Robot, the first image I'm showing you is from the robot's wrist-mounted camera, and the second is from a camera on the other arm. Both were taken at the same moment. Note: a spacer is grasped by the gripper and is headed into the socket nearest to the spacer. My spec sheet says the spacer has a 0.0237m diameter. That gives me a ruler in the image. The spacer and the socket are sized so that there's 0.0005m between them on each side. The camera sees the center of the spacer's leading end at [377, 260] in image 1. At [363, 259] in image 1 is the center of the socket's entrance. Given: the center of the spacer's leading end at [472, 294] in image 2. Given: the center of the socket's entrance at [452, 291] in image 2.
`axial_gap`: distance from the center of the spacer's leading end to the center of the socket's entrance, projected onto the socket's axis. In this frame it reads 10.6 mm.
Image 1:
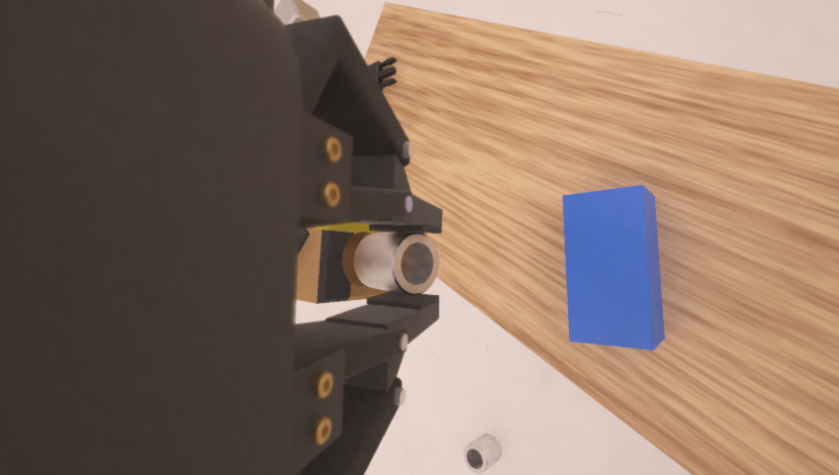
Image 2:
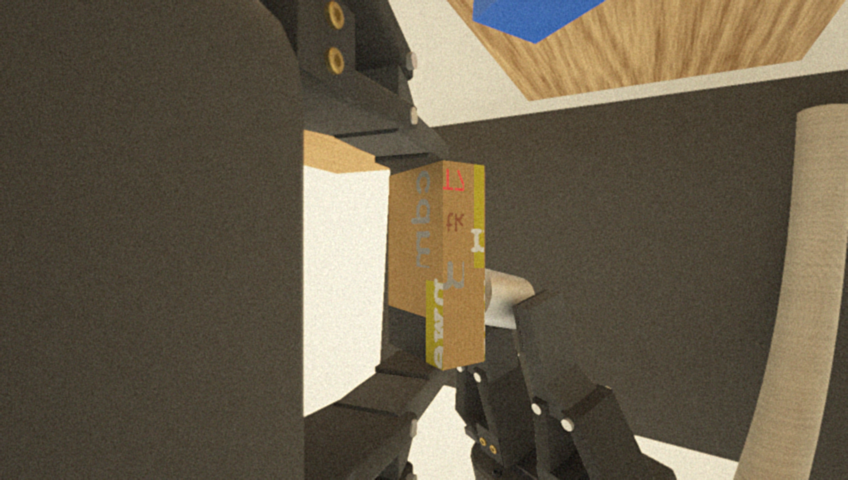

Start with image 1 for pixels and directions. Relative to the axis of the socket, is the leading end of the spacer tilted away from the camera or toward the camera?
away
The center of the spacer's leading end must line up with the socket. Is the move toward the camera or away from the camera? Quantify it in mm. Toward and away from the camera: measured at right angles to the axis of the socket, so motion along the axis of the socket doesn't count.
1.9 mm away
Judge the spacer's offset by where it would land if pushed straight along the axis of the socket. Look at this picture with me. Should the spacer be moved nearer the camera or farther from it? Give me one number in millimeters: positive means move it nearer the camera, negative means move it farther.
-1.9 mm
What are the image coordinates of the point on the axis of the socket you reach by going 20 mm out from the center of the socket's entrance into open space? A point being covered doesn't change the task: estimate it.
[397, 261]
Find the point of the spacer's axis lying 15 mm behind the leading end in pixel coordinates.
[399, 262]
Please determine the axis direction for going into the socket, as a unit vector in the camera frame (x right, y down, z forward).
[-0.81, -0.02, 0.59]
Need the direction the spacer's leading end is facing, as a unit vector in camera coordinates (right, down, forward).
[-0.65, 0.00, 0.76]
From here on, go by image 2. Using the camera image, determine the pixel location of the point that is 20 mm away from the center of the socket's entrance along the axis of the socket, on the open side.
[489, 288]
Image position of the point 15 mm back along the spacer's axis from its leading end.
[498, 299]
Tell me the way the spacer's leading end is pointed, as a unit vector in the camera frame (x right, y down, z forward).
[-0.83, -0.23, -0.51]
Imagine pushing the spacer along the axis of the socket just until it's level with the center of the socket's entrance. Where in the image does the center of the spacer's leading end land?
[452, 296]
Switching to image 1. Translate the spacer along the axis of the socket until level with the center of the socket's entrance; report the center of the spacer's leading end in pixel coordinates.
[360, 258]
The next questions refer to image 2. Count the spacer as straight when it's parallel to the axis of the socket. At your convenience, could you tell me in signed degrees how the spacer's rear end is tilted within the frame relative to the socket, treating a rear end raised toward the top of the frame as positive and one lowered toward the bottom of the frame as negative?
-13°
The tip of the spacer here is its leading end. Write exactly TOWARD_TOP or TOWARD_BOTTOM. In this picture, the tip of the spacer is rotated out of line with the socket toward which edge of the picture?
TOWARD_TOP
